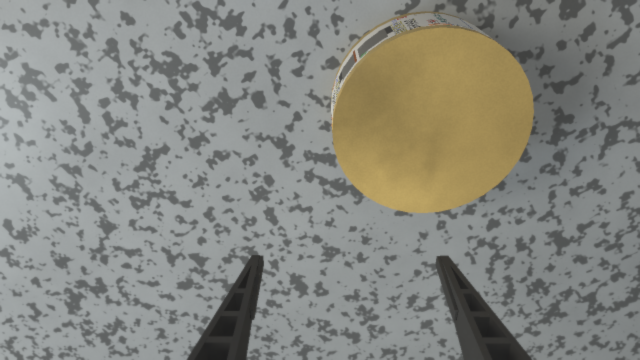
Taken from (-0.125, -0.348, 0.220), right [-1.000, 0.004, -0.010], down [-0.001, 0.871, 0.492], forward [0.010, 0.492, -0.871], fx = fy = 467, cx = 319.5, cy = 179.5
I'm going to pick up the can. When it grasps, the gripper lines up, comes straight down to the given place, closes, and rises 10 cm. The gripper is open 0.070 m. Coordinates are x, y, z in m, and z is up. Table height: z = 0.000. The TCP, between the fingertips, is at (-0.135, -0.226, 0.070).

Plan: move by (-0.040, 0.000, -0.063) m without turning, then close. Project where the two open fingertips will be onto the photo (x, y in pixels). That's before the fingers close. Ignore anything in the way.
(353, 182) and (487, 182)

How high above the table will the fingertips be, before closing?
0.007 m

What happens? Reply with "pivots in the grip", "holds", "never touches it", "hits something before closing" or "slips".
slips
